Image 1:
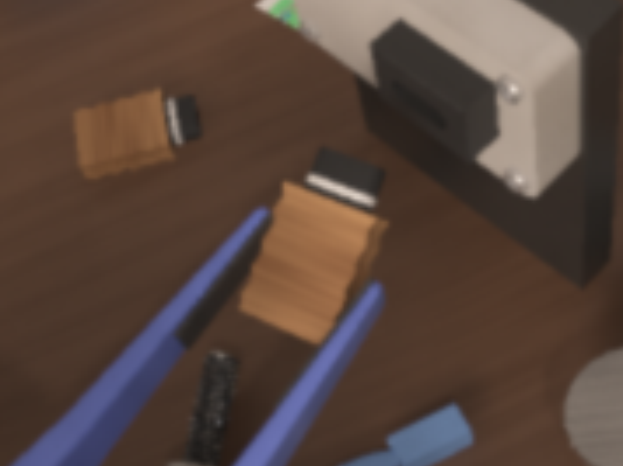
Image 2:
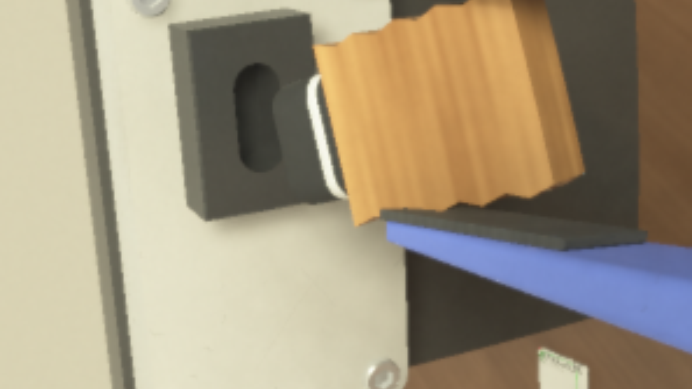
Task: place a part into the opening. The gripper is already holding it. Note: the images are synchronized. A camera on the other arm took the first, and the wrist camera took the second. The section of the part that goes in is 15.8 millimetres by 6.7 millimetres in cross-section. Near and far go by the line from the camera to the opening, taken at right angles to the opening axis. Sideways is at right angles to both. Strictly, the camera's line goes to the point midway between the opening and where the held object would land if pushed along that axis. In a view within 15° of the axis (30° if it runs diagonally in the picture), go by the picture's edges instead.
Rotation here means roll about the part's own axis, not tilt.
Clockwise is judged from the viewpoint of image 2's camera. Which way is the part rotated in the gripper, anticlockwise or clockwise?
Anticlockwise
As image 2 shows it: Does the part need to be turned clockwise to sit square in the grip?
Yes
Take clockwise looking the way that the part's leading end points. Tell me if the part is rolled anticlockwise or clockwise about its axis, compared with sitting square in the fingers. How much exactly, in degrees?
7° anticlockwise
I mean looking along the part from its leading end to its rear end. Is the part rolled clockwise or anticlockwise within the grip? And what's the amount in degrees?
7° clockwise
